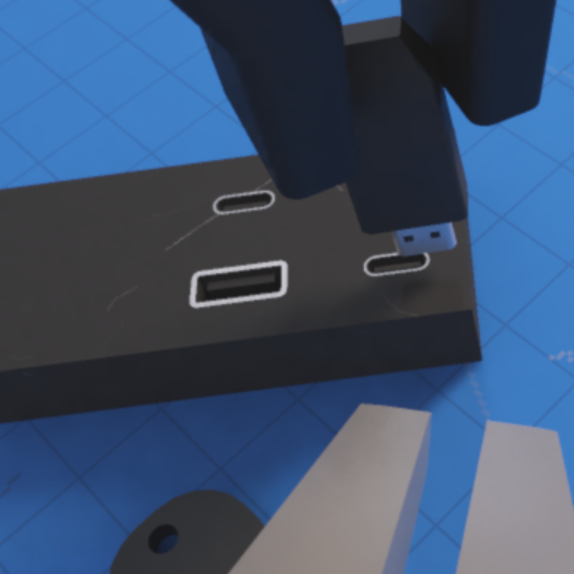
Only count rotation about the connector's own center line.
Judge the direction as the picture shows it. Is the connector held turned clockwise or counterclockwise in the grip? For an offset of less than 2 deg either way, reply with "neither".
clockwise
